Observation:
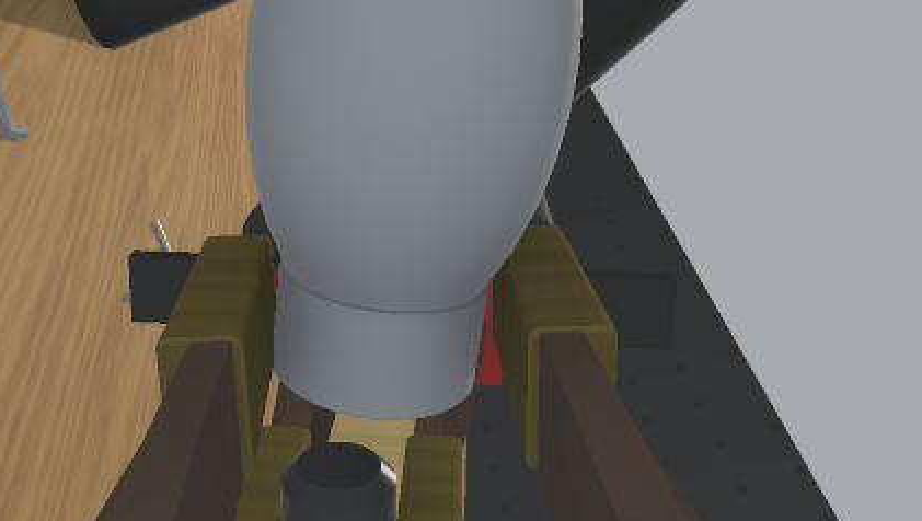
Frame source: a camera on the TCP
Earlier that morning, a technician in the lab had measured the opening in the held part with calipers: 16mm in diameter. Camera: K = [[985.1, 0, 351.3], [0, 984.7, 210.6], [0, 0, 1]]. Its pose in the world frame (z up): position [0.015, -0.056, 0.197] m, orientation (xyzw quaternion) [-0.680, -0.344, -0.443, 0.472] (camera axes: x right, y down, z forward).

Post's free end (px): (338,464)
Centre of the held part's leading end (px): (372,367)
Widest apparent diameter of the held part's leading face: 203 px
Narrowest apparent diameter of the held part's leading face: 94 px
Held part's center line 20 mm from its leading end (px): (390,220)
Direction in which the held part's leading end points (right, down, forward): [-0.10, 0.94, 0.32]
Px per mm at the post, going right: 7.9

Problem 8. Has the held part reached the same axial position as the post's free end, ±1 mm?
No
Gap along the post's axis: 11.5 mm
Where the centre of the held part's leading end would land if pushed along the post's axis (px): (371,446)

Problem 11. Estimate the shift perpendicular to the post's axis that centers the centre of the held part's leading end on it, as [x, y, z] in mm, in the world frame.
[-1.5, -4.5, -3.7]

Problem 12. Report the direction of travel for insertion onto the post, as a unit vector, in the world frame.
[0.93, 0.00, -0.38]

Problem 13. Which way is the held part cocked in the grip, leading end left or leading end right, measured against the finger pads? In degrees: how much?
8° left

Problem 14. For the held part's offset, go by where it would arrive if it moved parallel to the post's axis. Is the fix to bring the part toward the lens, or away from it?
Toward the lens, 4.3 mm.

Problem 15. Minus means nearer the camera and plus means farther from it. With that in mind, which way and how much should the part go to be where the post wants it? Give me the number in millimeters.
-4.3 mm

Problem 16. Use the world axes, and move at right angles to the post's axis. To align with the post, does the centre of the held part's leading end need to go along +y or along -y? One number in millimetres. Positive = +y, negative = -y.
-4.5

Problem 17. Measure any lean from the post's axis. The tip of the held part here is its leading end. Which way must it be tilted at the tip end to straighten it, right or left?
right

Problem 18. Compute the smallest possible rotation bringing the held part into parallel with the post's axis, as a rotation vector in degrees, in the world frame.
[0, -6, 0]
